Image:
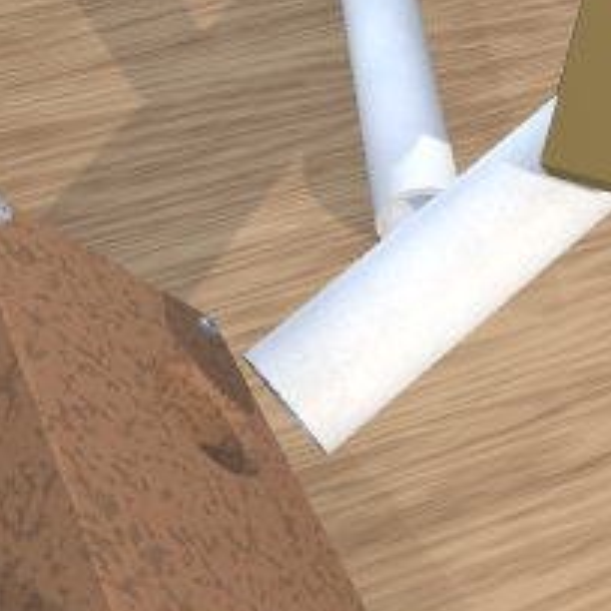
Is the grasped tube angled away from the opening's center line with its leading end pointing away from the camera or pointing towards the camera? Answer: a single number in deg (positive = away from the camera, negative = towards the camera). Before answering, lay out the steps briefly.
If it were straight, the grasped tube would be seen about 73° from end-on
It's seen about 92° from end-on
Its rear end leans 92 - 73 = 19° away from the camera, so its leading end points towards the camera
=> -19

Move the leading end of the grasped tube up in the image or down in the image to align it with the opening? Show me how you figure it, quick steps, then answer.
Leading end at (285, 405), opening at (209, 413)
Gap along the axis ≈ 10.9 mm
Pushed straight in, it lands at (233, 447)
Its miss has a component of 41.2 px down in the image
Scale that way ≈ 6.33 px/mm
Offset = 41.2 / 6.33 = 6.5 mm
=> Up
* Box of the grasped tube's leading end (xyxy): [243, 355, 327, 454]
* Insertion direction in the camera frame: [-0.77, 0.61, 0.21]
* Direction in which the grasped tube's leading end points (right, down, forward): [-0.75, 0.64, -0.13]
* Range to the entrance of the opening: 14.7 cm
